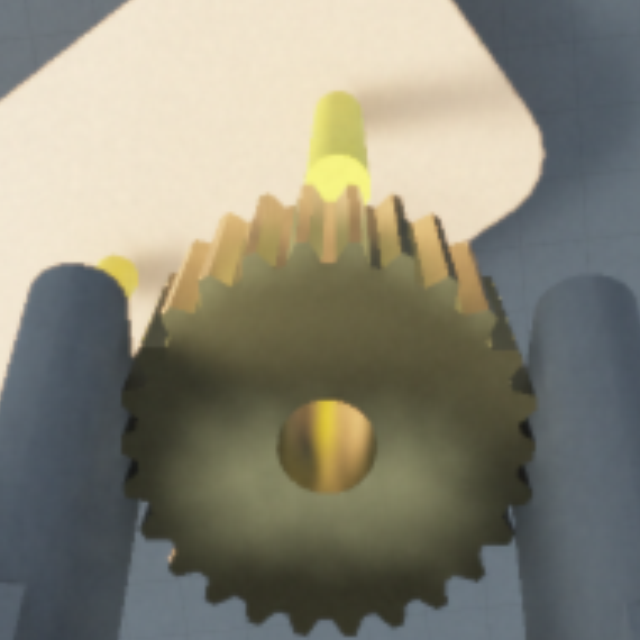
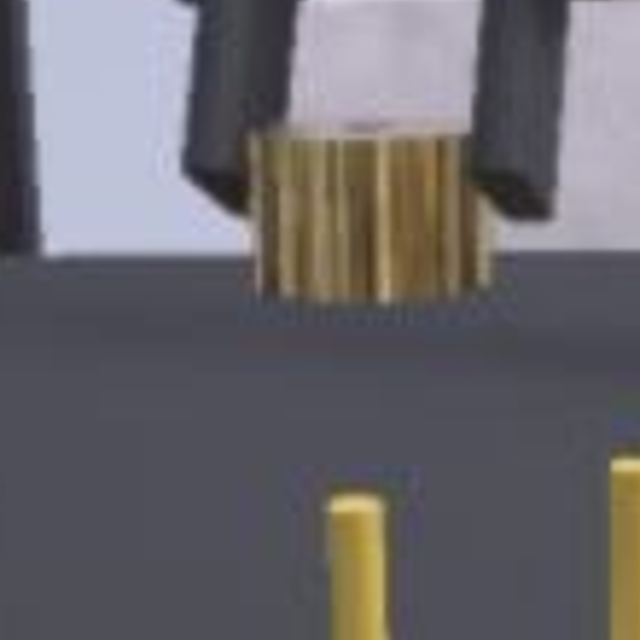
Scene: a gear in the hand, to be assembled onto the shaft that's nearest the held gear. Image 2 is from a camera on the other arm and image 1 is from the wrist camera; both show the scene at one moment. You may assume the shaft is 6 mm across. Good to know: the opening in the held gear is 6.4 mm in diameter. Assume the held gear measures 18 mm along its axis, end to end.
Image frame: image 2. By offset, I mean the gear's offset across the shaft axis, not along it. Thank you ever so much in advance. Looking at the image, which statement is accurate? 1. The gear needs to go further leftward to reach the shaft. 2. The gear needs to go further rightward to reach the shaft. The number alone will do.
1
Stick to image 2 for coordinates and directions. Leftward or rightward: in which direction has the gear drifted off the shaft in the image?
Rightward
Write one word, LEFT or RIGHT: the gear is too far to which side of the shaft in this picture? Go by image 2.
RIGHT
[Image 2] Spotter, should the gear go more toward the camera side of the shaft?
Yes
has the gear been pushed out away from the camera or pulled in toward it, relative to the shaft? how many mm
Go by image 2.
pushed out away from the camera, 8.4 mm
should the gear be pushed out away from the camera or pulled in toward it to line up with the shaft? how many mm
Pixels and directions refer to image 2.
pulled in toward the camera, 8.4 mm
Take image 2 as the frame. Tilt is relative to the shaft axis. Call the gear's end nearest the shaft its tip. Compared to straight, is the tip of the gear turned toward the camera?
Yes
